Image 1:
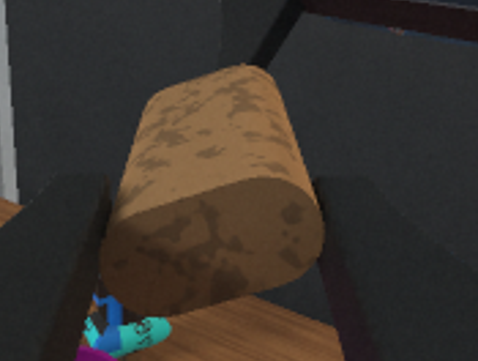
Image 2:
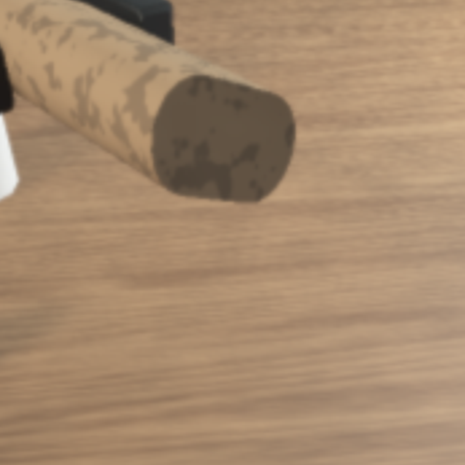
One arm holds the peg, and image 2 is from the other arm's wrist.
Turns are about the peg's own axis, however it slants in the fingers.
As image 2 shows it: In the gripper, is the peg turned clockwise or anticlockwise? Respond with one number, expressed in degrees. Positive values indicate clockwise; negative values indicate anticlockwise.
+19.5
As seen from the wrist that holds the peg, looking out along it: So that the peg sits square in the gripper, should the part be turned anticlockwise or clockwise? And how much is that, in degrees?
19.5° clockwise
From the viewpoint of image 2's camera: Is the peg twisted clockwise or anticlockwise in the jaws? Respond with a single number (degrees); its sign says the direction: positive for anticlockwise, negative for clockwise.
-19.5
